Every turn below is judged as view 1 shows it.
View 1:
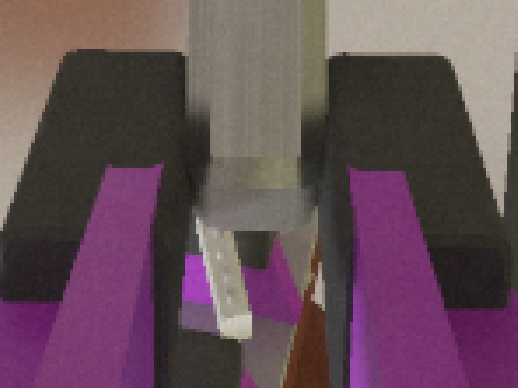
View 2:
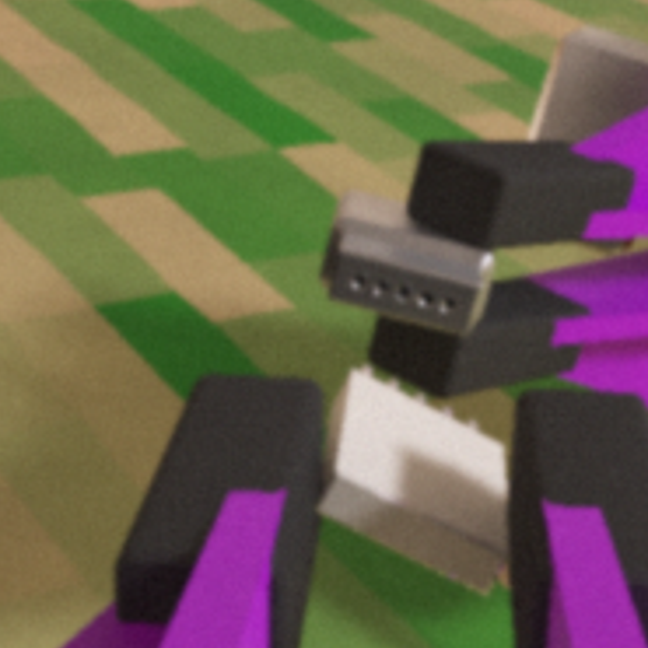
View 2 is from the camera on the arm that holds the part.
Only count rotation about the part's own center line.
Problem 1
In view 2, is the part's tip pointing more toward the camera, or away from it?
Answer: Away
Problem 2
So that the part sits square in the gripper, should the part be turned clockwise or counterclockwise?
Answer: Clockwise
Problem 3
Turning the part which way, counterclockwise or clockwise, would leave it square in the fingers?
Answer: Clockwise
